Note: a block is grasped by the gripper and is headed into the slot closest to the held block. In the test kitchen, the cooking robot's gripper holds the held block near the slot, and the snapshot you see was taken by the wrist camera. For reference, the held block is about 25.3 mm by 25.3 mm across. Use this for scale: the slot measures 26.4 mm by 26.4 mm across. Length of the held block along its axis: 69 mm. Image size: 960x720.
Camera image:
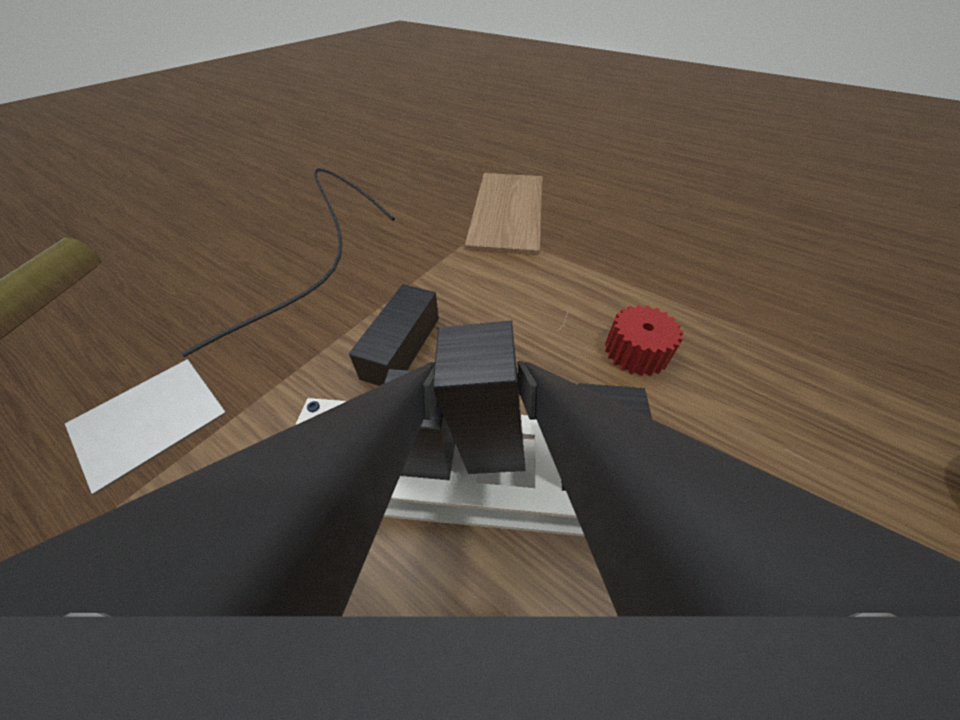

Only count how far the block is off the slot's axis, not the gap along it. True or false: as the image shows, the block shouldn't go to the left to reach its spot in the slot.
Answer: True
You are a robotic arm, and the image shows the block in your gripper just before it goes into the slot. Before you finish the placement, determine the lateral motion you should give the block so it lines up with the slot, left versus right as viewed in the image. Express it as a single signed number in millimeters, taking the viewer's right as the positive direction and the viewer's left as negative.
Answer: +5.3 mm
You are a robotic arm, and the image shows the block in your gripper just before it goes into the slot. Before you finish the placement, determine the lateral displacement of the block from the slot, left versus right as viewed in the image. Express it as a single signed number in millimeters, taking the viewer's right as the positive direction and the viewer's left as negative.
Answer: -5.3 mm
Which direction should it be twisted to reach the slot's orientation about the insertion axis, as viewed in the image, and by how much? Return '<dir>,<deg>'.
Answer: clockwise,5
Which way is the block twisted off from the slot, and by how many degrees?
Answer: Counterclockwise, 5°
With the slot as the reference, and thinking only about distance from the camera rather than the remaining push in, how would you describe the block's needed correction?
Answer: Closer to the camera
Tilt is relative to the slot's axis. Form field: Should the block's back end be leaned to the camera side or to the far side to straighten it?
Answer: The back end should be leaned 3° to the far side.
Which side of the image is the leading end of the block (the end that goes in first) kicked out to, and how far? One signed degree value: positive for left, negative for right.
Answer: -7°
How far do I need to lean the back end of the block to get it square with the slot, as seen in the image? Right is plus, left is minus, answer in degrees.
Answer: 7°
